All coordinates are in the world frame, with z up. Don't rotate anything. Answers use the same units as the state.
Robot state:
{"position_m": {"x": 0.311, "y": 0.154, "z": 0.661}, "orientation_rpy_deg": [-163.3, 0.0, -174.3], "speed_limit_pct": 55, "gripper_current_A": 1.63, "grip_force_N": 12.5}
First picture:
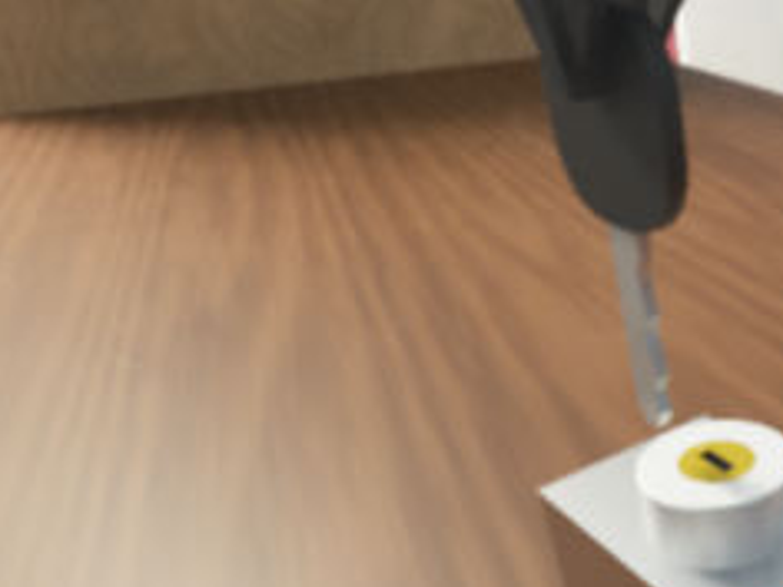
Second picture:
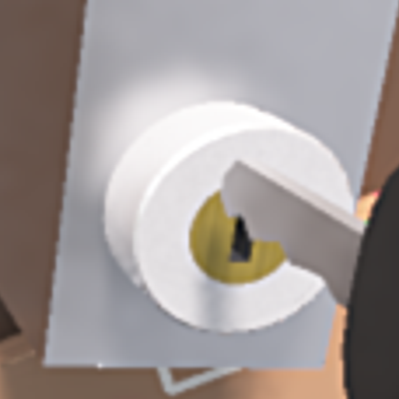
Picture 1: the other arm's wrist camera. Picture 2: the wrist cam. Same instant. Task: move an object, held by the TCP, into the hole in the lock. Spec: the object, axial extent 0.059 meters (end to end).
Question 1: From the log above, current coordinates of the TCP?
{"x": 0.311, "y": 0.154, "z": 0.661}
